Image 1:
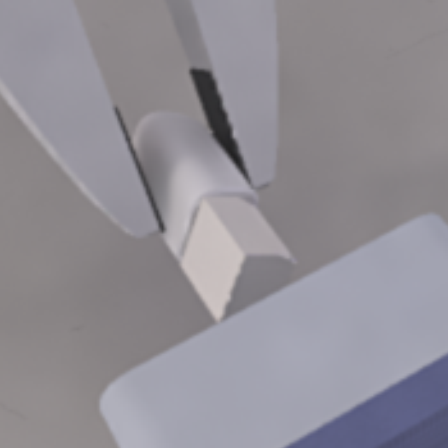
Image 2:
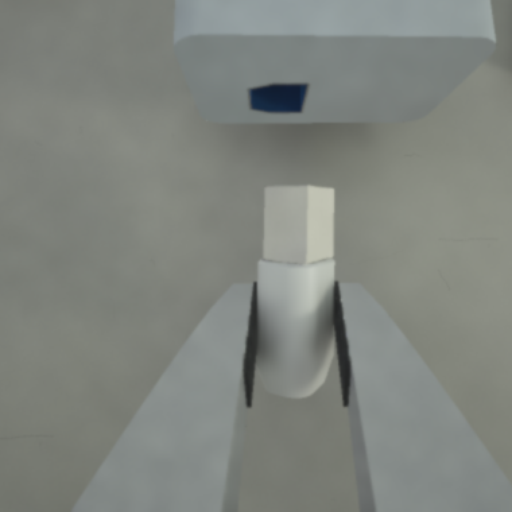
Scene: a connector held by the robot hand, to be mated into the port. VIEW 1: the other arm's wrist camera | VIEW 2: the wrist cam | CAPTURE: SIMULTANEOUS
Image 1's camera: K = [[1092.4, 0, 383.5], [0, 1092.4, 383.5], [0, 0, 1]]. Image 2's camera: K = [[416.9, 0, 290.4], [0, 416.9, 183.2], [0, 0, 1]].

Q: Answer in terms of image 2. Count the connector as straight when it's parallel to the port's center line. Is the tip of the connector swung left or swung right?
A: It's swung right.
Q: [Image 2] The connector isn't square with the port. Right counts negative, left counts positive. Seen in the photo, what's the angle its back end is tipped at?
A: 2.6°
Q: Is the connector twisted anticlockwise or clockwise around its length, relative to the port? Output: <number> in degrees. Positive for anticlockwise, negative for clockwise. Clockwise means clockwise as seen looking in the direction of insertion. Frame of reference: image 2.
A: 30.0
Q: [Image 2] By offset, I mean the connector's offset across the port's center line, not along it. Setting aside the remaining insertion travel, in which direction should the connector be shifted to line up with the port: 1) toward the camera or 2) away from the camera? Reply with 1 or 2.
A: 1
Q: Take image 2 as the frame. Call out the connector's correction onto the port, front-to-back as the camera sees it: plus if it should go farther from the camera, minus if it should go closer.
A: -4.5 mm
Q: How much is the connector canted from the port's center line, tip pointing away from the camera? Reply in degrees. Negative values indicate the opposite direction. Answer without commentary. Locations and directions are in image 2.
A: -8.6
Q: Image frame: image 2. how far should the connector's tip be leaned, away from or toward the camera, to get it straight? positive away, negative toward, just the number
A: +8.6°
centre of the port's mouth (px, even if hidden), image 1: (341, 348)
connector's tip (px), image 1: (259, 288)
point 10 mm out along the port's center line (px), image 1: (312, 308)
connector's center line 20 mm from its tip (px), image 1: (214, 223)
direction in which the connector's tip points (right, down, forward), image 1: [0.51, 0.69, -0.51]
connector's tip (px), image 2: (298, 187)
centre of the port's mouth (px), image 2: (277, 99)
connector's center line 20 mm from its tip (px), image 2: (297, 268)
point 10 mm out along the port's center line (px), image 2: (278, 138)
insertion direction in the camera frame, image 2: [-0.03, -0.98, 0.20]
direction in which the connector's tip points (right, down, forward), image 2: [0.02, -1.00, 0.05]
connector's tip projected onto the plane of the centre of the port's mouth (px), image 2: (295, 105)
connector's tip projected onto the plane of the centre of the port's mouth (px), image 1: (318, 372)
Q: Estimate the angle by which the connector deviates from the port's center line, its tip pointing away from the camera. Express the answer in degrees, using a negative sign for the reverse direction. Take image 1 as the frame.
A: -9.0
